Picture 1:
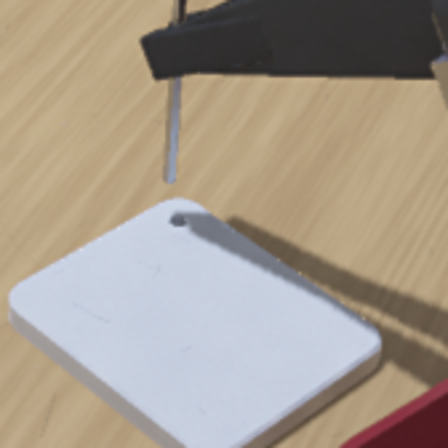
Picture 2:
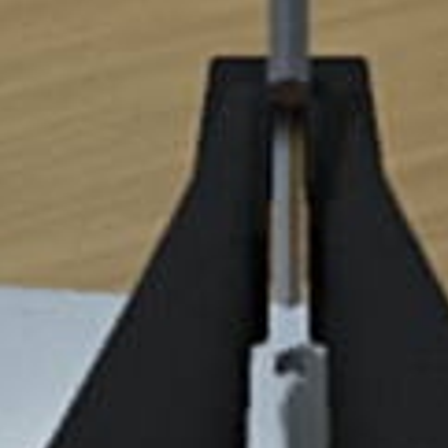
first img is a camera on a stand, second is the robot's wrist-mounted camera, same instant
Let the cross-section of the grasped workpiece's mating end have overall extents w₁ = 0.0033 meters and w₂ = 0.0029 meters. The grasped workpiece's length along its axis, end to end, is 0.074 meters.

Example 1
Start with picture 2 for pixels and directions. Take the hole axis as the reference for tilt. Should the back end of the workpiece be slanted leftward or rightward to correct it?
It should be slanted leftward.

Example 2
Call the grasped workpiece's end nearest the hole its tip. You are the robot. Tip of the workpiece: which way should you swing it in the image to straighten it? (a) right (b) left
a

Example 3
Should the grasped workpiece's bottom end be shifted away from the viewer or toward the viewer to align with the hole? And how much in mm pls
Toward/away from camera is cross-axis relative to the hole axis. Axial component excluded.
3.5 mm toward

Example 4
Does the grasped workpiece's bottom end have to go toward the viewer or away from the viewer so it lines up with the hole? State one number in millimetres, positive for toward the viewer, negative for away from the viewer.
3.5

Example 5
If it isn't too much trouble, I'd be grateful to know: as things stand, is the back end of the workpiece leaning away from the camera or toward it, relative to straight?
Away

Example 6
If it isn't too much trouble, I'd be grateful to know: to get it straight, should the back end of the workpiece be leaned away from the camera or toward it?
Toward

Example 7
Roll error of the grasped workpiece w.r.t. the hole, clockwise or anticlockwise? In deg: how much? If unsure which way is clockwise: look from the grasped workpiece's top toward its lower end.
Can't tell exactly from this view: somewhere between 10° clockwise and 22° anticlockwise. A closer look or another angle would help.
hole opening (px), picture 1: (177, 221)
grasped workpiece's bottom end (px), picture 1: (169, 180)
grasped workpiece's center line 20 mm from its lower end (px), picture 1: (173, 105)
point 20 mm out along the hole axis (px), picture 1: (184, 150)
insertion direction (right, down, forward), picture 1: [-0.06, 0.86, 0.51]
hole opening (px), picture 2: (290, 364)
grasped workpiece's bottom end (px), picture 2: (288, 298)
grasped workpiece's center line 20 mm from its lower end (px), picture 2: (288, 200)
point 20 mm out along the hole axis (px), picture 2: (285, 283)
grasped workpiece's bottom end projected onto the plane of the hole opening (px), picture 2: (290, 335)
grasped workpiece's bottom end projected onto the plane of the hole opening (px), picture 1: (166, 213)

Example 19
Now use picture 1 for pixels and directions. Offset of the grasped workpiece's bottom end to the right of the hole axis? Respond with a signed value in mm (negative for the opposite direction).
-2.7
